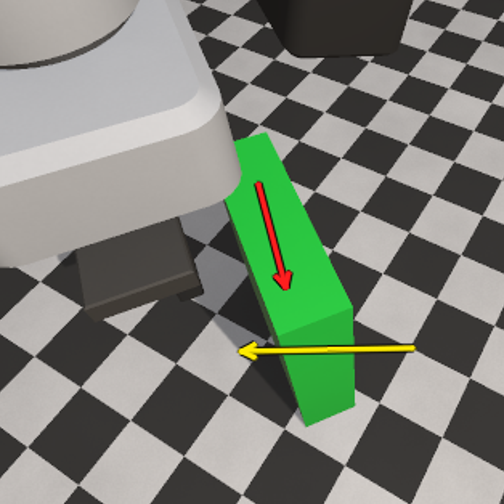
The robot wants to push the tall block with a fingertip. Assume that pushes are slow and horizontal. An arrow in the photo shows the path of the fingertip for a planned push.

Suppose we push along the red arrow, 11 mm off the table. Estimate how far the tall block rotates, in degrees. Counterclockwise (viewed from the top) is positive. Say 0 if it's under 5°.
0

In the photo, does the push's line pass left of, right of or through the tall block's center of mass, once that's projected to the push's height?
Through it

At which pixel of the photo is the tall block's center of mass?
(287, 290)
